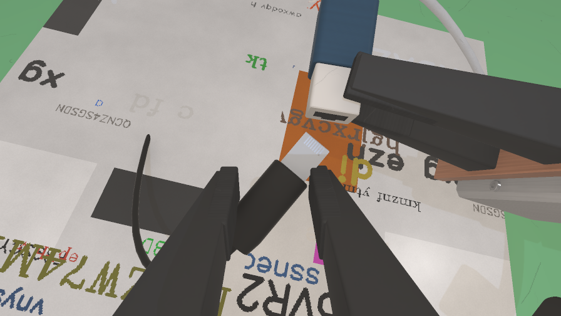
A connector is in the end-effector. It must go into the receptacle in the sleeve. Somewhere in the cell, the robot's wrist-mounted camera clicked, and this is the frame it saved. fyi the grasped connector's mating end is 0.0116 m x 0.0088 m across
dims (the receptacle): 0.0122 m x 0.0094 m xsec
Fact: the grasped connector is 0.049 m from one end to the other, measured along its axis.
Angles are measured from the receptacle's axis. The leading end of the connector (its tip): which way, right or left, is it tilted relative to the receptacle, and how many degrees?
Right, 31°

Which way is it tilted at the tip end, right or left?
right

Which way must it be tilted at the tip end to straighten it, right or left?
left

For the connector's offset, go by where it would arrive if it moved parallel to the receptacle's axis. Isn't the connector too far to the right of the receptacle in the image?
No

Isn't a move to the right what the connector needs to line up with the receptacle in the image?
Yes

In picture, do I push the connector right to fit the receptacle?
Yes

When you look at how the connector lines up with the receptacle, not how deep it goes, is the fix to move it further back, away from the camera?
No

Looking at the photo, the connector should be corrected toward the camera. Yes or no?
Yes
